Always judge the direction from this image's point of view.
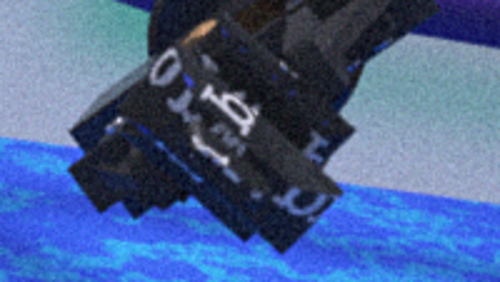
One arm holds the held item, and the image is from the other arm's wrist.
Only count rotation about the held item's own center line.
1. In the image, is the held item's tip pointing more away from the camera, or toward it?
toward
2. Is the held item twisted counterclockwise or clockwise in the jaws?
counterclockwise
